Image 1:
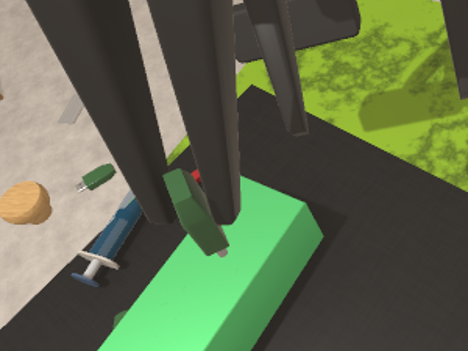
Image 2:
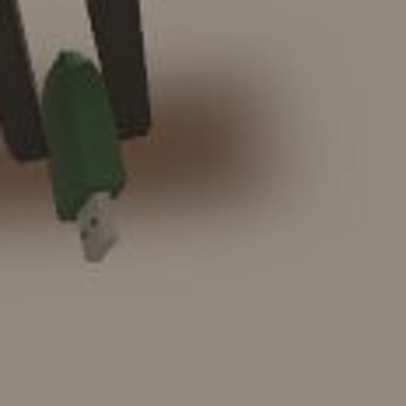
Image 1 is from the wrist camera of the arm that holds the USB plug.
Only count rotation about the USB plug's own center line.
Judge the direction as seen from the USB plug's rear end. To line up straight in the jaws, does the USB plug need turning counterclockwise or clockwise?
Clockwise
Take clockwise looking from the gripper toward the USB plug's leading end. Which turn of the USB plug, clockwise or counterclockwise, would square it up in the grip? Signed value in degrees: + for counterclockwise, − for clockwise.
-30.2
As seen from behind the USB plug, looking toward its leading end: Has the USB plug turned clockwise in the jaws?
No
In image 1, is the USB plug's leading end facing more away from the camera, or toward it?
Away
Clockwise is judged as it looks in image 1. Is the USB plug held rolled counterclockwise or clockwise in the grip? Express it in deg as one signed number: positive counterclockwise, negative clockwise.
+30.2
